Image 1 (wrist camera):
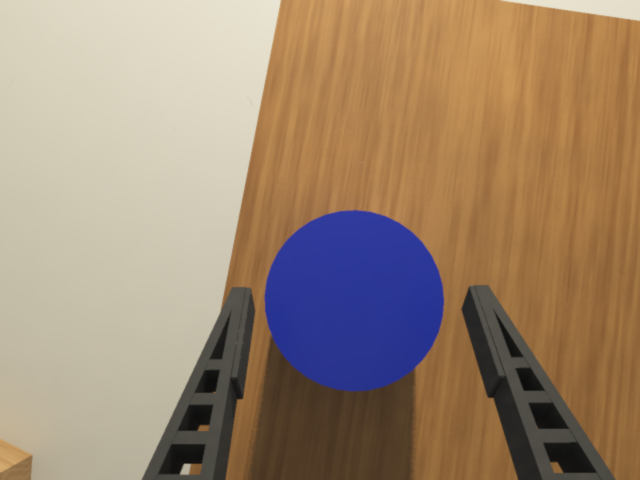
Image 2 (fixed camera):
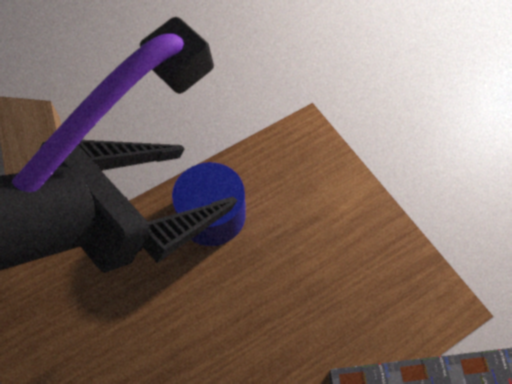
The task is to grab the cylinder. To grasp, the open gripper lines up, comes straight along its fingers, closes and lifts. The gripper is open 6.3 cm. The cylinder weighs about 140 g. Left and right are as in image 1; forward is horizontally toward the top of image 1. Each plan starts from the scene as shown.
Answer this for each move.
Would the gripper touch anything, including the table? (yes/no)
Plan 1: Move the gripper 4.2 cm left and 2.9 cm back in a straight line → no
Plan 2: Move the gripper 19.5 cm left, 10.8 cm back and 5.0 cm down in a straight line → yes
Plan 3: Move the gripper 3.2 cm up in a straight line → no
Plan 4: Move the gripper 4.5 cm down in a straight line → yes
